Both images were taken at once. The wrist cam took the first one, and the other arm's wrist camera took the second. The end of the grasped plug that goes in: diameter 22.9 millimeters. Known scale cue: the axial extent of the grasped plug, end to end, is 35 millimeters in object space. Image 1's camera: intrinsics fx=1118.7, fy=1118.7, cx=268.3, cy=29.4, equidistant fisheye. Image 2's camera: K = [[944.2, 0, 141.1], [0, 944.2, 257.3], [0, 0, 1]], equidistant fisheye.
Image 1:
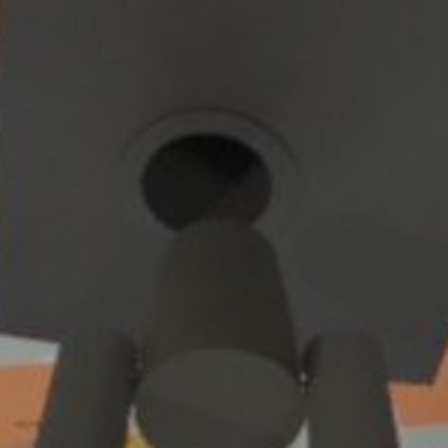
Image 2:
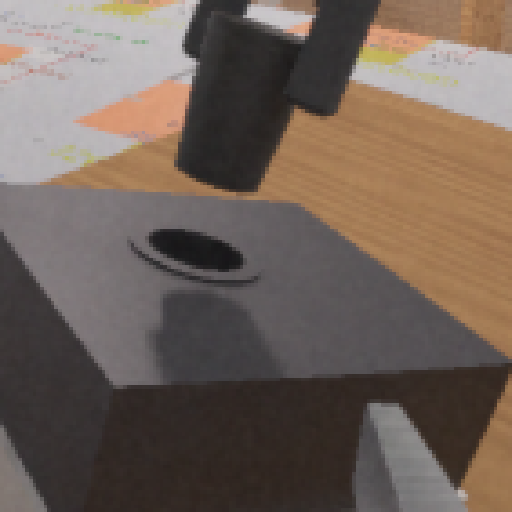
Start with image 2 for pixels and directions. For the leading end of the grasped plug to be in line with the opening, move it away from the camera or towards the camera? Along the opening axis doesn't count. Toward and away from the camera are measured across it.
away
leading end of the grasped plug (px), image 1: [219, 267]
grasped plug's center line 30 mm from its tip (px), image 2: [259, 48]
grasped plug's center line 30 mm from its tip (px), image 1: [219, 391]
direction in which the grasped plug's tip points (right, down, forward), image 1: [-0.03, -0.41, 0.91]
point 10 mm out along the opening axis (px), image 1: [204, 222]
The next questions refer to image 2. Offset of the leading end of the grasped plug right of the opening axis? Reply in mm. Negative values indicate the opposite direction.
-0.1
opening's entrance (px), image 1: [206, 187]
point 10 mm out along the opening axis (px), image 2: [207, 209]
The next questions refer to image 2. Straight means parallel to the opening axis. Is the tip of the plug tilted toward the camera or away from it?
toward
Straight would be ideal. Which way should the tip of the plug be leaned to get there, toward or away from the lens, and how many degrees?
Away from the lens, 2°
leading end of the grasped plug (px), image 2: [216, 176]
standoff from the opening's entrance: 19.0 mm
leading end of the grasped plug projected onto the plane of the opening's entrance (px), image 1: [221, 199]
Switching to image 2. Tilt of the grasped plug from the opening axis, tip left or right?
left
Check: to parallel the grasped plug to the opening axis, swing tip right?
yes
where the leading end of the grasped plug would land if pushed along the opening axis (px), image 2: [194, 254]
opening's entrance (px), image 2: [196, 249]
